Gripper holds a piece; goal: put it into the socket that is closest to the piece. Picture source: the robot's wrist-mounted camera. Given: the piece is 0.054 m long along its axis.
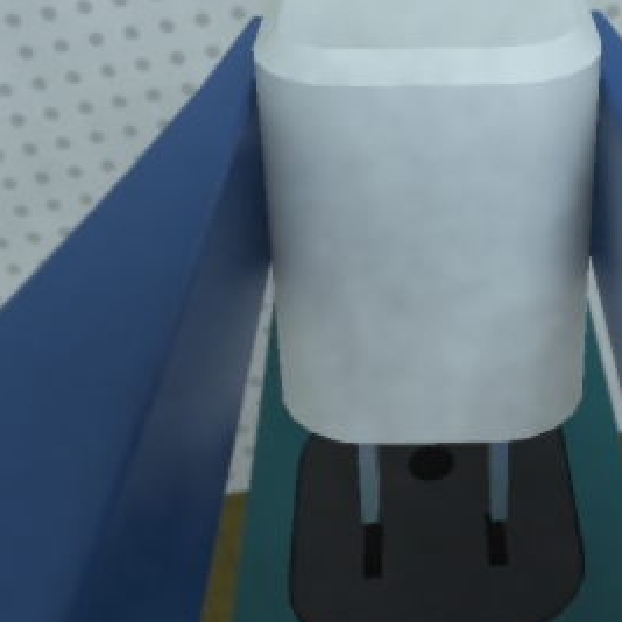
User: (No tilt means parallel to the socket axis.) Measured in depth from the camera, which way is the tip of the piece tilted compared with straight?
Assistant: Toward the camera

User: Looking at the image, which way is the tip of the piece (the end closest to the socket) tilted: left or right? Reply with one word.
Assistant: left

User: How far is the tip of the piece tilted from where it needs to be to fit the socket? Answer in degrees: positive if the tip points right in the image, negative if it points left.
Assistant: -6°

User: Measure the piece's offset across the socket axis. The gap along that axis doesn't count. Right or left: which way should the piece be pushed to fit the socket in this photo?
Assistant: It should be pushed to the left.

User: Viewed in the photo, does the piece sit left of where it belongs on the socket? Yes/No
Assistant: No
